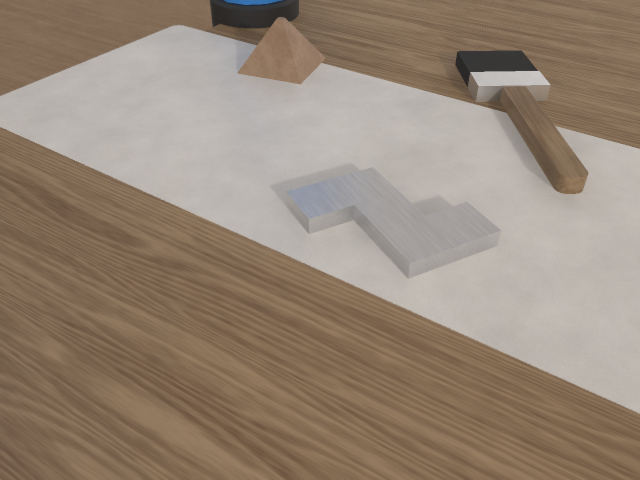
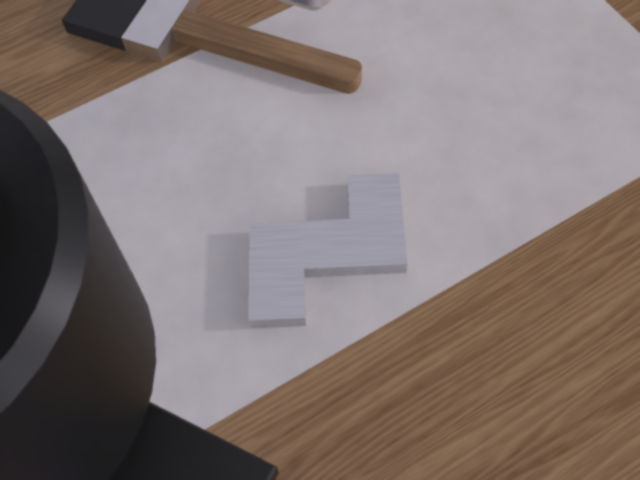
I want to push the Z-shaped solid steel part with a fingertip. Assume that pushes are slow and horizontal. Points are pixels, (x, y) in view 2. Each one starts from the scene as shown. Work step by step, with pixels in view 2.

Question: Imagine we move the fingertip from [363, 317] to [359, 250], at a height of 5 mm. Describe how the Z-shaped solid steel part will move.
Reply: Center of mass: [327, 248]
Looking along the push, its line passes 17 mm right of the center of mass.
Pushing on the right turns it counterclockwise.
Answer: It slides, and turns counterclockwise by about 20° (seen from above).

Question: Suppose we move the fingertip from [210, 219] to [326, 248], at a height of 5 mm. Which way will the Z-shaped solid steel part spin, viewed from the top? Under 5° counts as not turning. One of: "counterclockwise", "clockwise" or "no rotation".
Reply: Center of mass: [327, 248]
The line of the push goes through the center of mass.
That leaves almost no lever to turn it.
Answer: no rotation

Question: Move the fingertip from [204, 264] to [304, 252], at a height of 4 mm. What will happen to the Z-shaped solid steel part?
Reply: Center of mass: [327, 248]
The line of the push goes through the center of mass.
That leaves almost no lever to turn it.
Answer: It slides along with almost no turn.
